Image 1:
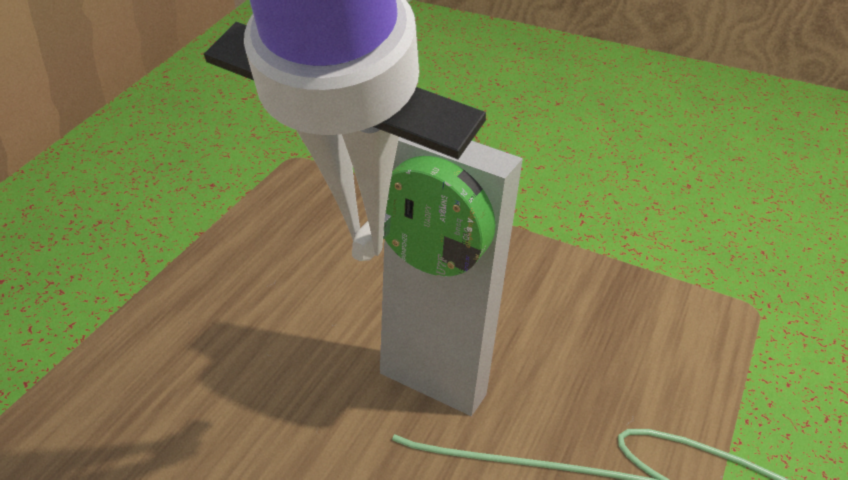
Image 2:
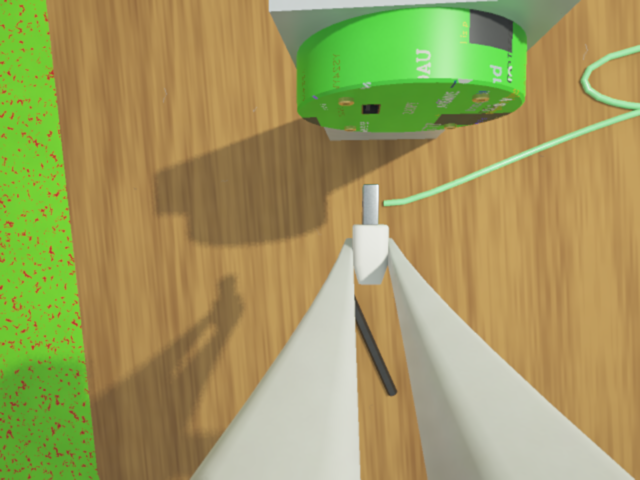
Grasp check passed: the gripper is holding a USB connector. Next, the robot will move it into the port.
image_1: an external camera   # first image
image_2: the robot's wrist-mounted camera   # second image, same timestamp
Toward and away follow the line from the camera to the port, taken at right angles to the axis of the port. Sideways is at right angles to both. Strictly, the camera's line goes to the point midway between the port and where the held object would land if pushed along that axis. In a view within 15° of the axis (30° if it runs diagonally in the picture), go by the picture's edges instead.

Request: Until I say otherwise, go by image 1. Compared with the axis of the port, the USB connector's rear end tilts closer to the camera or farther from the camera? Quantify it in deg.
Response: 0.9° closer
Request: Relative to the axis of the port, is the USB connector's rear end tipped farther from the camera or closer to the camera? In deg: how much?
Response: 0.9° closer
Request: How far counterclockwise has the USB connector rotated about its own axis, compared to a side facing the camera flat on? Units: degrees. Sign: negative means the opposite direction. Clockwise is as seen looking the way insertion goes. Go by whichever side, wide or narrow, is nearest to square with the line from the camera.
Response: +31.0
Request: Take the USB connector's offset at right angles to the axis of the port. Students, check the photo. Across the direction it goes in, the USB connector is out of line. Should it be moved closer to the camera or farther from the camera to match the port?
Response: Farther
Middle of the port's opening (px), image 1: (409, 208)
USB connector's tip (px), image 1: (387, 223)
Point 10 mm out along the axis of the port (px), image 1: (400, 217)
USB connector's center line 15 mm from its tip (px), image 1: (372, 237)
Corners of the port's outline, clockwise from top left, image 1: (405, 198), (413, 201), (412, 218), (404, 216)
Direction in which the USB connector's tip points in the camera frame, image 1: [0.49, -0.52, 0.70]
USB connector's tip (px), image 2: (369, 185)
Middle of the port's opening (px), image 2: (370, 109)
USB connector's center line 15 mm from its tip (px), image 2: (369, 234)
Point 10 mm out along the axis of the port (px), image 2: (370, 141)
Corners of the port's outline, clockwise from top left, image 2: (363, 104), (379, 104), (377, 113), (363, 113)
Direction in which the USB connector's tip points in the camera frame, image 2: [0.00, -1.00, -0.05]
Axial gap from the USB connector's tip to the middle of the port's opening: 23.9 mm
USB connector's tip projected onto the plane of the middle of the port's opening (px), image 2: (370, 105)
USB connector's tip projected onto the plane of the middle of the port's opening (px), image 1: (409, 201)
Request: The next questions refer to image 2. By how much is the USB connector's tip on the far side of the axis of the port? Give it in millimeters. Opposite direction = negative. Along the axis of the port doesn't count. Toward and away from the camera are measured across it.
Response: -5.4
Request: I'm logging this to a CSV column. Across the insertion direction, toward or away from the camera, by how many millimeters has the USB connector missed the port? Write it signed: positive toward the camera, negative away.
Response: 5.4
